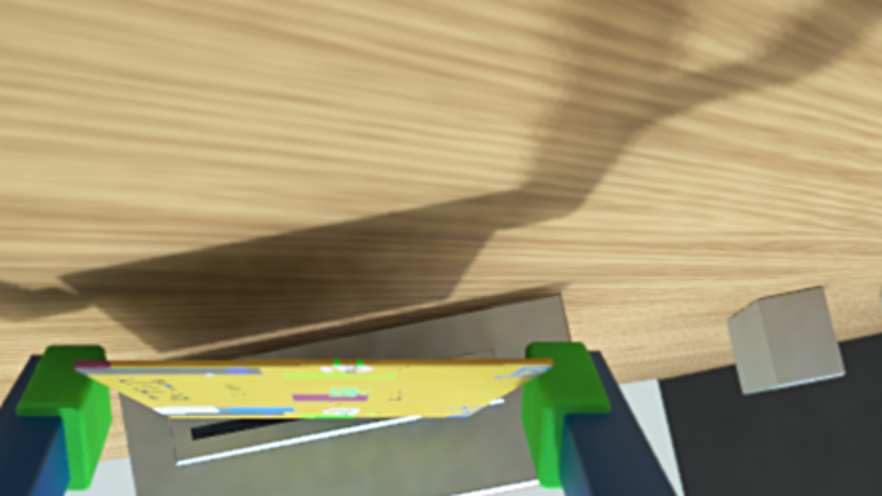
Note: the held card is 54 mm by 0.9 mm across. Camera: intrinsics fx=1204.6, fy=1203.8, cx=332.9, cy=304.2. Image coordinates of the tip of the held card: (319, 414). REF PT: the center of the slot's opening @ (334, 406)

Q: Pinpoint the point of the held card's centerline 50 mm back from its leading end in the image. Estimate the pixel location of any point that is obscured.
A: (316, 391)
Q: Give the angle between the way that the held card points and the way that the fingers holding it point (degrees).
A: 33.7°
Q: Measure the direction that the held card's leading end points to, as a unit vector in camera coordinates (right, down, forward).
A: [0.00, 0.16, 0.99]
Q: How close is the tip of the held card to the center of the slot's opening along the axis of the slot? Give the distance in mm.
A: Can't tell exactly when looking along the axis: probably 0 to 24 mm. A look from the side would help.
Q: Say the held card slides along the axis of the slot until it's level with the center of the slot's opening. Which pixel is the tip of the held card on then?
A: (321, 416)
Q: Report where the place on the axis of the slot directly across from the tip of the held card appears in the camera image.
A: (332, 404)
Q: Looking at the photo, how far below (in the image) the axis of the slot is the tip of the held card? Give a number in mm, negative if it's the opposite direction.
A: 2
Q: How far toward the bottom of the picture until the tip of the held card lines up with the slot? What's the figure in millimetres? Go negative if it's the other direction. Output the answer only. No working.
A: -2
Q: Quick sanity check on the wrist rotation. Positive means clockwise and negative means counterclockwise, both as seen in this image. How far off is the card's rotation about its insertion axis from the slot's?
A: 10.6°
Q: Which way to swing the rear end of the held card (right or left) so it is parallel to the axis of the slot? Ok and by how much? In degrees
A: left, 2.7°
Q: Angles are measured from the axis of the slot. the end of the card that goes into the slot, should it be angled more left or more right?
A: right
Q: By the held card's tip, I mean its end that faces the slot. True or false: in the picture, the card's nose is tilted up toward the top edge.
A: False
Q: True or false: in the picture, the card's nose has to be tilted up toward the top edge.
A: True
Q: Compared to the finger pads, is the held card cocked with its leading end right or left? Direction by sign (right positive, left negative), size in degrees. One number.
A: -0.6
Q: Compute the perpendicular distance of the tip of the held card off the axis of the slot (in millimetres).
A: 3 mm
